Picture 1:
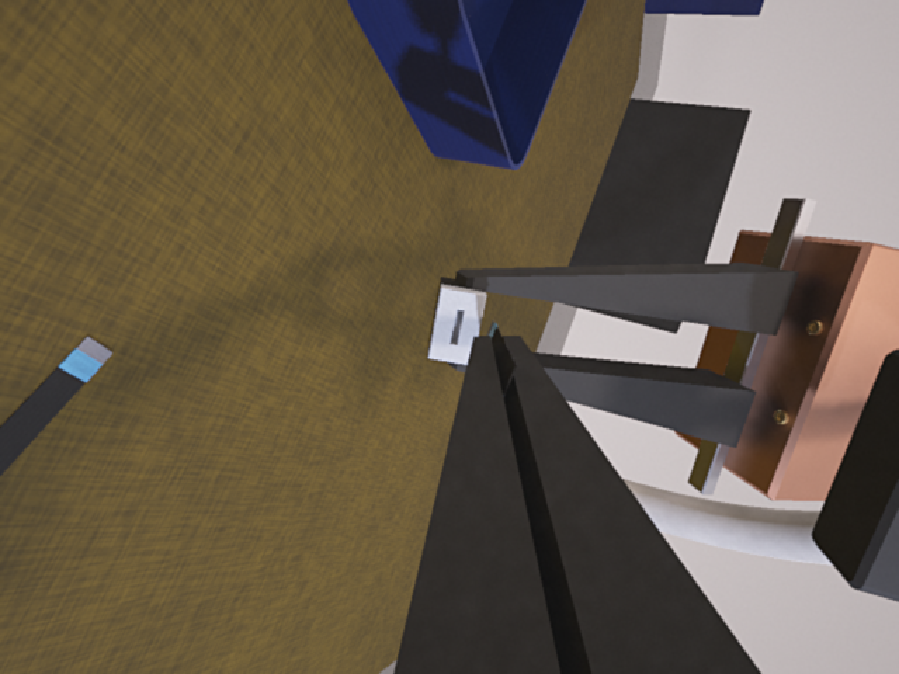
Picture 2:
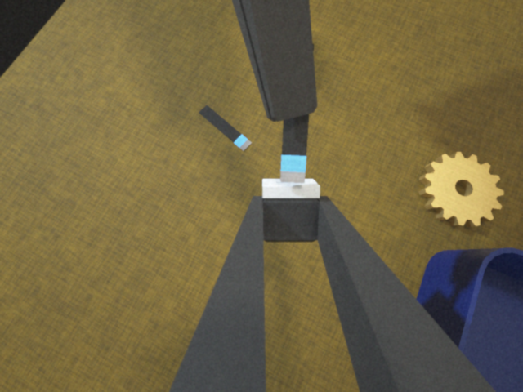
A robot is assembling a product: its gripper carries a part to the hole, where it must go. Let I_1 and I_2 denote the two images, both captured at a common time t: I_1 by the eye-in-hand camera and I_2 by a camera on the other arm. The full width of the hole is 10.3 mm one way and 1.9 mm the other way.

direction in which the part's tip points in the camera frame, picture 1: [0.00, -0.20, 0.98]
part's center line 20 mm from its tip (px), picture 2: (295, 127)

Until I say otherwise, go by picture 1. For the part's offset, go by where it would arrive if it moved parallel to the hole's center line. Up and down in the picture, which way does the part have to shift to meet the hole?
Up

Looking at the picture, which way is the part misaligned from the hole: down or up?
Down

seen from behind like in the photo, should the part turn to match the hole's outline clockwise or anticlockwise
anticlockwise
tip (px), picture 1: (488, 334)

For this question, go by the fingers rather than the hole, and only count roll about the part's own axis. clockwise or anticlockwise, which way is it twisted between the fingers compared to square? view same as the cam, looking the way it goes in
clockwise

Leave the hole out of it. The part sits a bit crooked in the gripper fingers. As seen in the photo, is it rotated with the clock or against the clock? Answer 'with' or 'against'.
with
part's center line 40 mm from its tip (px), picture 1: (503, 374)
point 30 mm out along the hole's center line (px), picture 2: (291, 104)
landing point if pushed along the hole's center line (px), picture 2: (292, 186)
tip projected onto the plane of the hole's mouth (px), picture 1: (487, 332)

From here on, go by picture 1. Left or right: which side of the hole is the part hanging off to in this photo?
right

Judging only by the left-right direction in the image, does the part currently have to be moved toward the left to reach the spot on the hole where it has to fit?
Yes
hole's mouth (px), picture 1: (456, 327)
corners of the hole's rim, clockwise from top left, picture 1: (457, 309), (463, 310), (456, 344), (450, 343)
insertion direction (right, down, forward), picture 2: [0.00, 0.97, 0.23]
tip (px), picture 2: (292, 182)
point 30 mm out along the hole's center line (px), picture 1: (461, 357)

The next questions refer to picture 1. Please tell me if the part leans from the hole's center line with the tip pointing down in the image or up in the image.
down

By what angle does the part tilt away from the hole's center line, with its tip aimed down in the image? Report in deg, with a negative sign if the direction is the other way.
2
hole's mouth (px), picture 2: (289, 181)
